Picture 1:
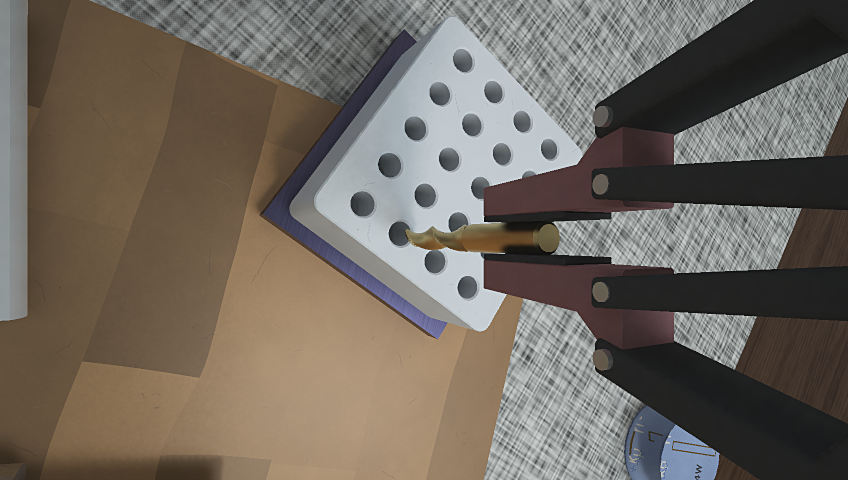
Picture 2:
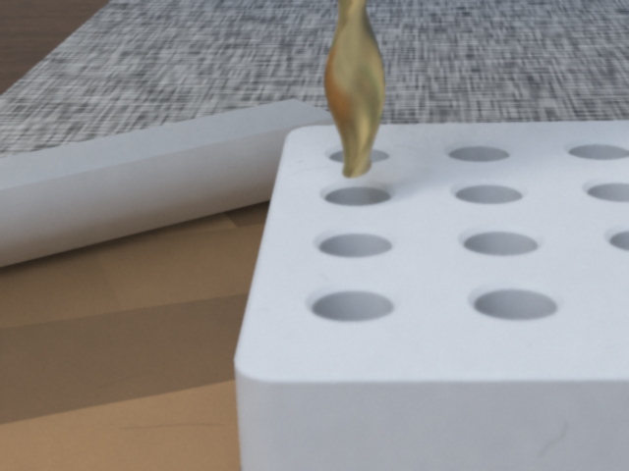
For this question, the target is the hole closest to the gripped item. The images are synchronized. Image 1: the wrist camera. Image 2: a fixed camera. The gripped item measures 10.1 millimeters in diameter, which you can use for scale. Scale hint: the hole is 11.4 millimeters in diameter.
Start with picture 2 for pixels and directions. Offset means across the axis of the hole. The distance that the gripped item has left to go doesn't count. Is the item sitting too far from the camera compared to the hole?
No
